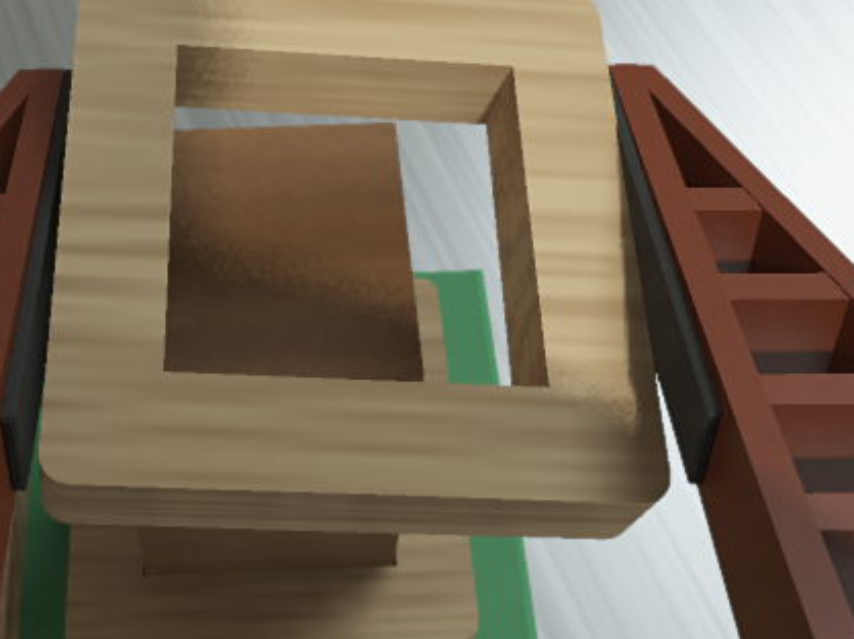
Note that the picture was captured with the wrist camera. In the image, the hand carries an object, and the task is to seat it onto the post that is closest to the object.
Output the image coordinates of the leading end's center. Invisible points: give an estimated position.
(333, 260)
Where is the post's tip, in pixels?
(260, 246)
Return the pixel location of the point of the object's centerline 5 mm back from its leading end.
(345, 226)
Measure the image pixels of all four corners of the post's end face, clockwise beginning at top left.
(116, 131), (395, 122), (424, 376), (106, 388)
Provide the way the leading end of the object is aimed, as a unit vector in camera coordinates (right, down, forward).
[-0.12, 0.55, 0.83]
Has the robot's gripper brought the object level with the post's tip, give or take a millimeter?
No
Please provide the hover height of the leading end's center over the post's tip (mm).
8.9 mm
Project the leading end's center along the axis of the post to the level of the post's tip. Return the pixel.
(330, 325)
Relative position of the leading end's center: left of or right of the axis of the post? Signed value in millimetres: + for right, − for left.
5.2
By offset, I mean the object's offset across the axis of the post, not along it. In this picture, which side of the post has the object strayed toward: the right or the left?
It has strayed toward the right.
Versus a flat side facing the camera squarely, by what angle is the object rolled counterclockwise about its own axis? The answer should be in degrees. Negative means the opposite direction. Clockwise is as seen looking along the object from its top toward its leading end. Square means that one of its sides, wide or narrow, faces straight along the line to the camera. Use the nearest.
19
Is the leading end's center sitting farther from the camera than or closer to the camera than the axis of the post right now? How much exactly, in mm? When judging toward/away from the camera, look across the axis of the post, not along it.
Closer, 6.6 mm
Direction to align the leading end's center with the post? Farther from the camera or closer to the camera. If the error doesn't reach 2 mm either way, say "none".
Farther
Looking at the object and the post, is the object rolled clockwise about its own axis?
Yes
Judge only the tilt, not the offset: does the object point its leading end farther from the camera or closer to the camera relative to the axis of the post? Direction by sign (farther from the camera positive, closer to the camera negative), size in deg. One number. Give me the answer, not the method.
5
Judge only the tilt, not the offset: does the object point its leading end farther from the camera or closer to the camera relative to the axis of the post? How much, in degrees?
Farther, 5°
